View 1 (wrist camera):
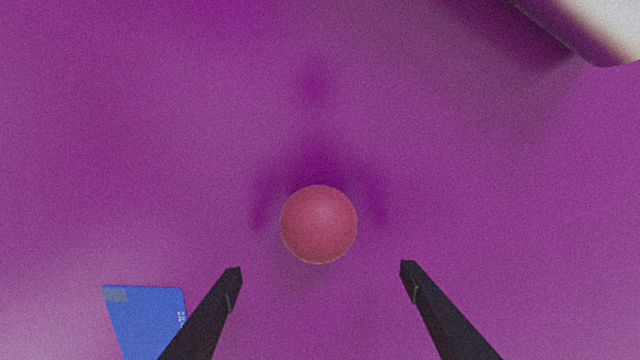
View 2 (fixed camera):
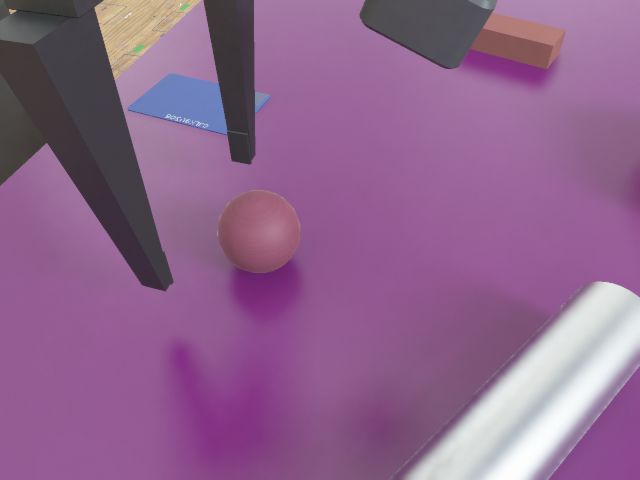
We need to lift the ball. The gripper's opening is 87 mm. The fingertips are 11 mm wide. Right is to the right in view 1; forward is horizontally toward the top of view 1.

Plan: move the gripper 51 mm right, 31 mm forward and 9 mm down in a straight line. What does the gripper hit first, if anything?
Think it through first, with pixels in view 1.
Path of the gripper's tip: [321, 270] to [414, 212]
Height above the table: 24 mm to 15 mm
After 29 mm, a finger hits the ball at [284, 238].
Answer: The ball
